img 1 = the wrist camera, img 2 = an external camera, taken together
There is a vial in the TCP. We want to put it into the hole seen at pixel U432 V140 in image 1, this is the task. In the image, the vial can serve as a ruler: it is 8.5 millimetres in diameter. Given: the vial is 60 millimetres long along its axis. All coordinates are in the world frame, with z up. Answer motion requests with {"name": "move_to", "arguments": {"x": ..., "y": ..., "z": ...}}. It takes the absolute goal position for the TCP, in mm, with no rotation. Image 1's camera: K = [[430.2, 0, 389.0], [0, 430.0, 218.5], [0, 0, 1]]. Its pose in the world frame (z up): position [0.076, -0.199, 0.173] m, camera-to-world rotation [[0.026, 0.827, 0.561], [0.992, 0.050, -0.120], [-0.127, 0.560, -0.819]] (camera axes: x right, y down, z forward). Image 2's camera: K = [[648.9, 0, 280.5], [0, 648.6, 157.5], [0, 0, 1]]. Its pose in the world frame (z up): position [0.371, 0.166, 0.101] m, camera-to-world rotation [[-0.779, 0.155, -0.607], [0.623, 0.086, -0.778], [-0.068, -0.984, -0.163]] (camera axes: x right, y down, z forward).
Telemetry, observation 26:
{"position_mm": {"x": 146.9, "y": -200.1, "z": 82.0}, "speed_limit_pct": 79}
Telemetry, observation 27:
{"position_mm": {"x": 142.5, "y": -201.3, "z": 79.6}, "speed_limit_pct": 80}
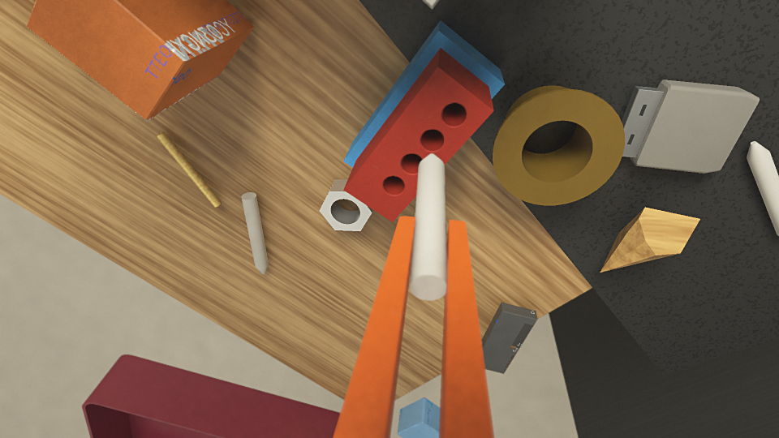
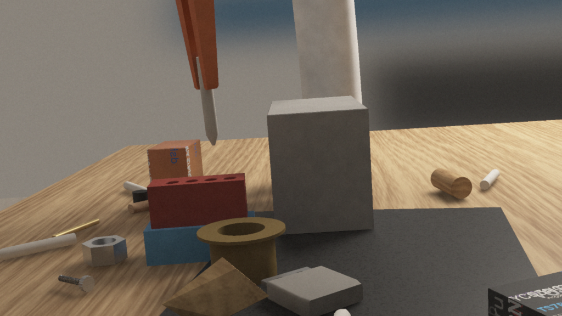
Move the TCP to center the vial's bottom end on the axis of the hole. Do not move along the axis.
{"name": "move_to", "arguments": {"x": 147.0, "y": -202.1, "z": 79.6}}
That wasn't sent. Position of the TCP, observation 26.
{"x": 146.9, "y": -200.1, "z": 82.0}
